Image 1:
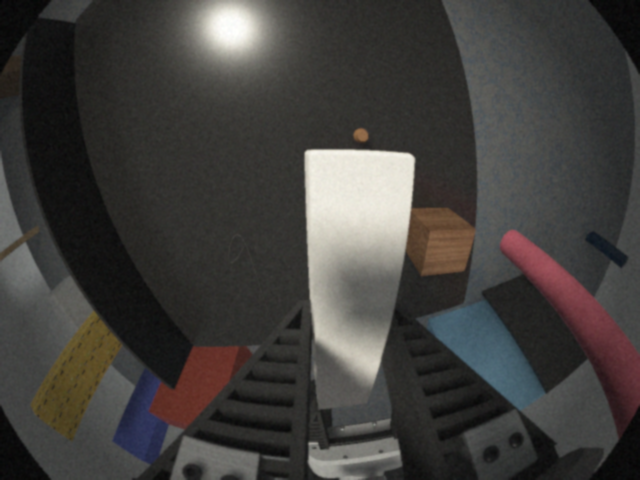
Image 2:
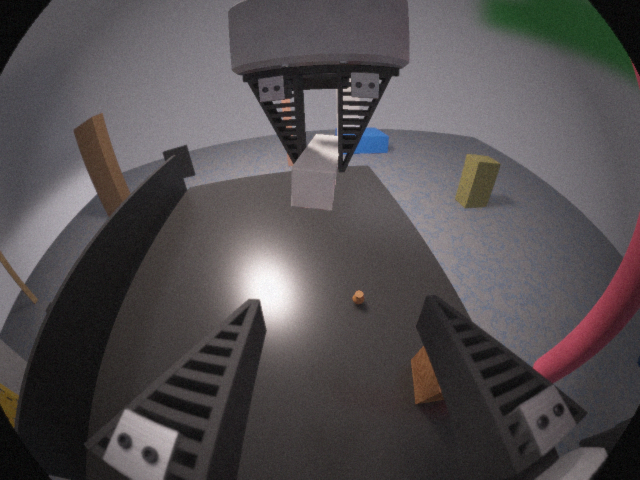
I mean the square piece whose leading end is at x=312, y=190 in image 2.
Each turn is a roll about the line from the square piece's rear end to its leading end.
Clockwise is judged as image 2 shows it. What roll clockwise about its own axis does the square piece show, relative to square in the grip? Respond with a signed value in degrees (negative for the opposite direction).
+6

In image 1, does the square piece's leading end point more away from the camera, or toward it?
Away

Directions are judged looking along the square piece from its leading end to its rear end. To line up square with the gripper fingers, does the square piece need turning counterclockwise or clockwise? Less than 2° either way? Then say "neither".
Counterclockwise

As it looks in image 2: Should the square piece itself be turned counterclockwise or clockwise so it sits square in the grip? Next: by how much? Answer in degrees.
Counterclockwise, 6°
